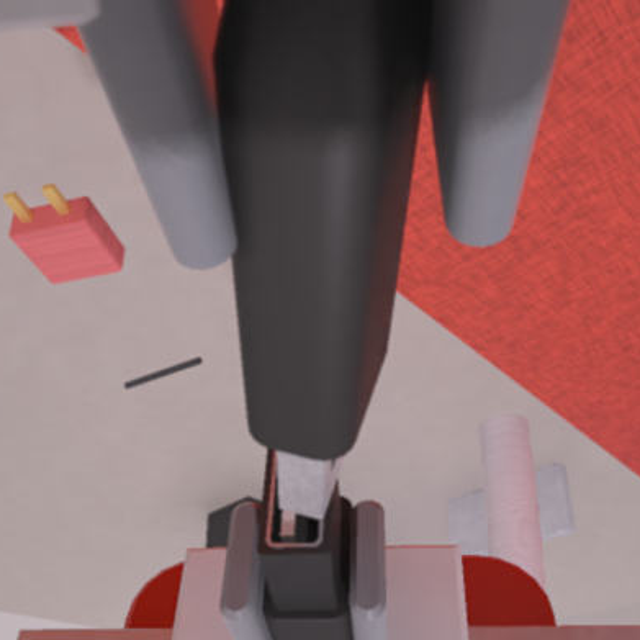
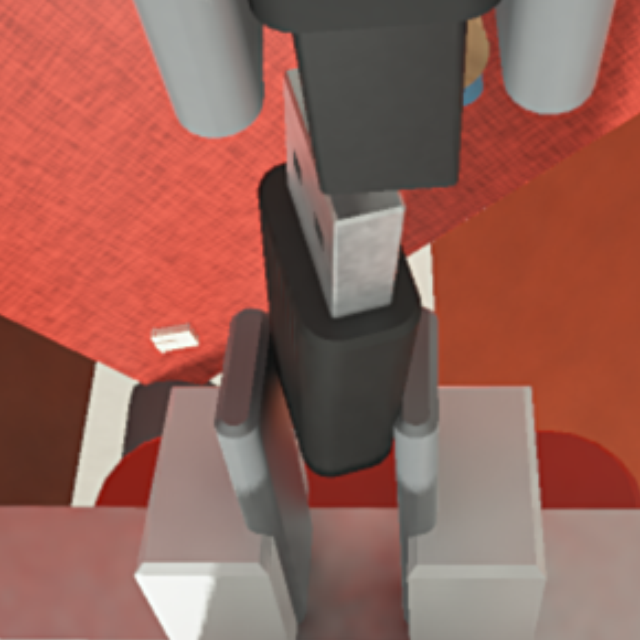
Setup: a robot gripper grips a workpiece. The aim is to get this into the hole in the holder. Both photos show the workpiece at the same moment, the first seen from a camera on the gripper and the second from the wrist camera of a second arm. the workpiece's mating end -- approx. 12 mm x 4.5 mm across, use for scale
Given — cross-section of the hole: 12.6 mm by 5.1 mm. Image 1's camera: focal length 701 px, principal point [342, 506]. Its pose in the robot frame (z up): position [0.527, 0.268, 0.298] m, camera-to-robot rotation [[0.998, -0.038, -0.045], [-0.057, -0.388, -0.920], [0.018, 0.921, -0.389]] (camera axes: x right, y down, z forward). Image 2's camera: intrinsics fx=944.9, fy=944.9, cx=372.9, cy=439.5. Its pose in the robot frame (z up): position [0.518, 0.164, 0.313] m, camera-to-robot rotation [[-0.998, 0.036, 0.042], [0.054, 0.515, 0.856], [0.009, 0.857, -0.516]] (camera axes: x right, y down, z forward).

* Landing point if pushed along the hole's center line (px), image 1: [321, 494]
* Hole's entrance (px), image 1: [297, 493]
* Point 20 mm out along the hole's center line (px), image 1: [270, 357]
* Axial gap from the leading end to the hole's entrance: 5 mm
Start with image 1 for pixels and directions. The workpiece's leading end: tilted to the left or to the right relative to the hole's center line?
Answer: Left
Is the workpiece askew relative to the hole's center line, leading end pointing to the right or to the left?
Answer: Left
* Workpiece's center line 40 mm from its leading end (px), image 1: [333, 32]
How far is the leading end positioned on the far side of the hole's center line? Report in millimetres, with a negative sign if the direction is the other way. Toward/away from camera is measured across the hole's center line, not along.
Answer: -1
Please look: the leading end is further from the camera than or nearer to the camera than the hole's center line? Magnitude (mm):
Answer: Nearer, 1 mm
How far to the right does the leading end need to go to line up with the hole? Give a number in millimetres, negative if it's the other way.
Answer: -3
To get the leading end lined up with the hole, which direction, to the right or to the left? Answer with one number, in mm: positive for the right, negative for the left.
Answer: -3
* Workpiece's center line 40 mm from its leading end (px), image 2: [332, 394]
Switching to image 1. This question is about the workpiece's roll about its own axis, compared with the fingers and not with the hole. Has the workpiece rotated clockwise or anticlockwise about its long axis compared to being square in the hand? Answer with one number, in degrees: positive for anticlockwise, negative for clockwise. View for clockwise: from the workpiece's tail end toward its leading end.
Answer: -18
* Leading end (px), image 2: [342, 136]
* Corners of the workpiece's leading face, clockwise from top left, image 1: [314, 420], [354, 430], [322, 521], [278, 509]
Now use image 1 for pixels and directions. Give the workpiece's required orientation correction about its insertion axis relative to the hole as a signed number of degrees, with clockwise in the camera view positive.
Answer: -15°
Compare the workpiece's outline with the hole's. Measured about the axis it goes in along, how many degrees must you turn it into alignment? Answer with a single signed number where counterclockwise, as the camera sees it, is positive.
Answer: +15 degrees
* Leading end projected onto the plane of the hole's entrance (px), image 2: [336, 83]
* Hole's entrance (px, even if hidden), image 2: [382, 78]
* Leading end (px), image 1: [317, 468]
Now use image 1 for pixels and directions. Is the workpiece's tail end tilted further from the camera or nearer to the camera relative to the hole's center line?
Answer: Nearer
